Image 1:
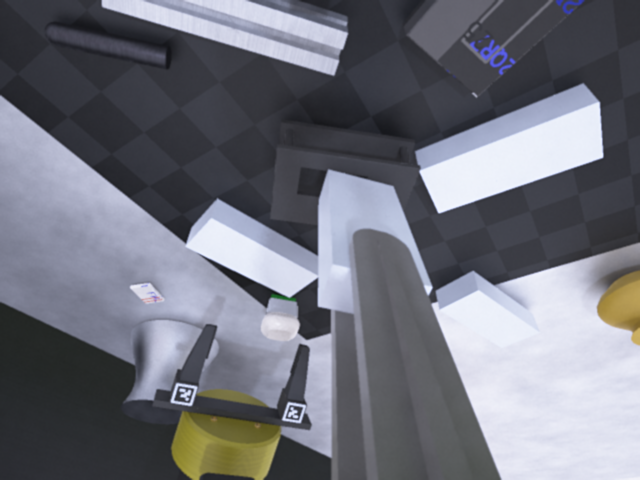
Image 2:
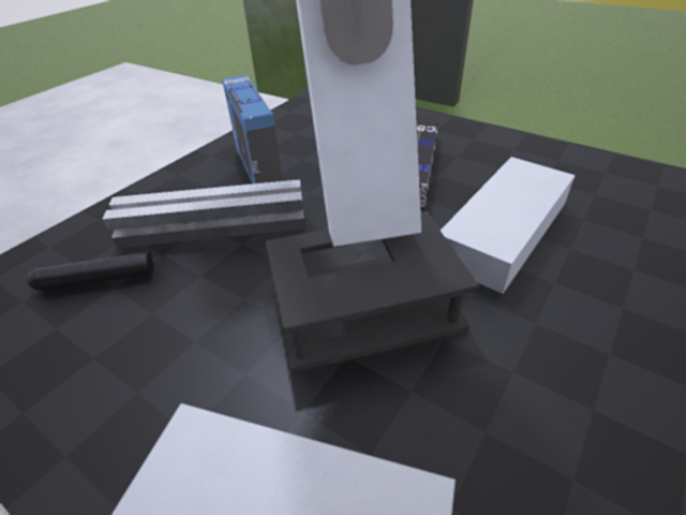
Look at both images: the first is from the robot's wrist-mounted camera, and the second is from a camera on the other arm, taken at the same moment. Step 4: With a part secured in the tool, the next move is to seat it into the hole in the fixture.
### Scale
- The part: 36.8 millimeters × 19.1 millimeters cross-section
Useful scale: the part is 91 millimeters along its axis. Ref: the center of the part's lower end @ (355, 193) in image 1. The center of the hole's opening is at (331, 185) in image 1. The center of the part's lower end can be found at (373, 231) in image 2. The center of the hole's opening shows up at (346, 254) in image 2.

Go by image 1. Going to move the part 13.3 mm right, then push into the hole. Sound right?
No. That move goes the wrong way. Tilt the part's tail end 2.5° left and 16.6° to the far side, pivoting on its tip. Roll it 6.2° counterclockwise, as seen from its tail end. Shift the part 13.3 mm left. Then guide it straight in.

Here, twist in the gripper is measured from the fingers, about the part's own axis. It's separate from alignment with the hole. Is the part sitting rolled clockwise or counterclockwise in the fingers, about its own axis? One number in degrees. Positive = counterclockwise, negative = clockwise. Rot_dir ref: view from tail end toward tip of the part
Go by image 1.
0.0

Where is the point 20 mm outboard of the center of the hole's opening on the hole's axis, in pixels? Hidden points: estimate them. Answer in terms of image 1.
(331, 209)

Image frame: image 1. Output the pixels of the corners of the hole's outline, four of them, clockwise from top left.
(300, 167), (368, 176), (360, 202), (296, 194)

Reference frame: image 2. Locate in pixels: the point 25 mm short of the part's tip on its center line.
(367, 174)

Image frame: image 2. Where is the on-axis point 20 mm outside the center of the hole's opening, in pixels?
(345, 216)

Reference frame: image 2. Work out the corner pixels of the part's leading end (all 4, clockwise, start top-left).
(328, 229), (409, 217), (421, 232), (333, 246)

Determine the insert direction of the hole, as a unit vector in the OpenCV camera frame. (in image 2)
[0.03, 0.75, 0.66]

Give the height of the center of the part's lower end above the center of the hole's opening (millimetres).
7.6

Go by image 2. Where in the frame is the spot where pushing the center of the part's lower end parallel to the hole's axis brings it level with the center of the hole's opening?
(373, 244)

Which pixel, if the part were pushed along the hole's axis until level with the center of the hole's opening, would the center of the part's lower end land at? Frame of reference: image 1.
(355, 184)

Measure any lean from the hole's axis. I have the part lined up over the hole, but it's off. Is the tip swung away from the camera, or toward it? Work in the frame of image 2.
Toward the camera.

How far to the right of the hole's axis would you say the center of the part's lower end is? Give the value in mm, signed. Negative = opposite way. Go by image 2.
11.6

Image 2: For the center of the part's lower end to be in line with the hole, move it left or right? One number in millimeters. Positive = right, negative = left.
-11.6
